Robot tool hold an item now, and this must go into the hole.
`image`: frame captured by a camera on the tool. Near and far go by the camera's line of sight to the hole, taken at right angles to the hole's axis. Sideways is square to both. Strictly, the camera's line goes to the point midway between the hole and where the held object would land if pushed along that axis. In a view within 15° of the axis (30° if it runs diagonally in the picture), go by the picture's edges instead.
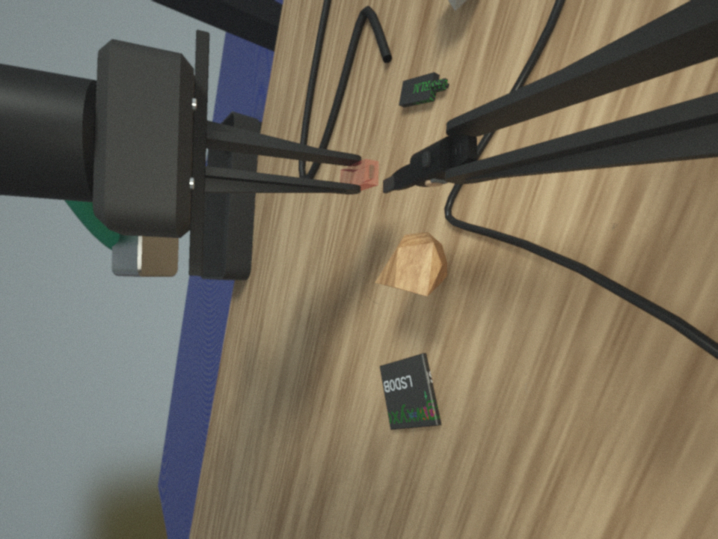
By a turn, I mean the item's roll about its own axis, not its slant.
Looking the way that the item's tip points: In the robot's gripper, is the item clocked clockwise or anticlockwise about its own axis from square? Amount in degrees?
0°
